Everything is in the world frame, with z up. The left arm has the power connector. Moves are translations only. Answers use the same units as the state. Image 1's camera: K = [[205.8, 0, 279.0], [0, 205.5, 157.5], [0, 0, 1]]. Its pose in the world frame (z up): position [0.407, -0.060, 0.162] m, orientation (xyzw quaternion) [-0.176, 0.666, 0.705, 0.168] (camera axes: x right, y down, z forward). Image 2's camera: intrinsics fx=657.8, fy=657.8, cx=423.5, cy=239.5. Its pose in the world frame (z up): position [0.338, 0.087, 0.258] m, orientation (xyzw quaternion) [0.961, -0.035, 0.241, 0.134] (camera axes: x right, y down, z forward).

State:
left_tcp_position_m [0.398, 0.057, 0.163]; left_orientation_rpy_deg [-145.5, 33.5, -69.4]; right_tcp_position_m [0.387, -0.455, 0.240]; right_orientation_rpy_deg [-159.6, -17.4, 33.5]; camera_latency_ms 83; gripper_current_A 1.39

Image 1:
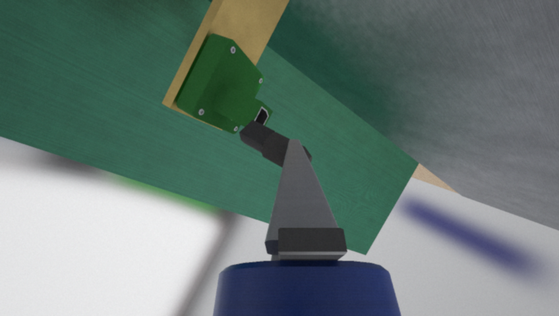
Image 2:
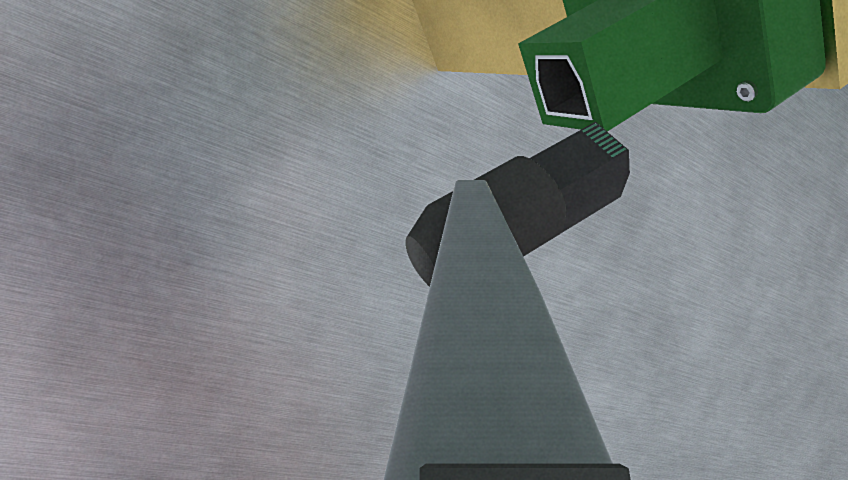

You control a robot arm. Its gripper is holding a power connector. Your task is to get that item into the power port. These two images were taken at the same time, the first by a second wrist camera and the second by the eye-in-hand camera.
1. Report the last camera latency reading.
83 ms

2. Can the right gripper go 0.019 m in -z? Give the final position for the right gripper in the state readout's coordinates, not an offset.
[0.387, -0.455, 0.221]
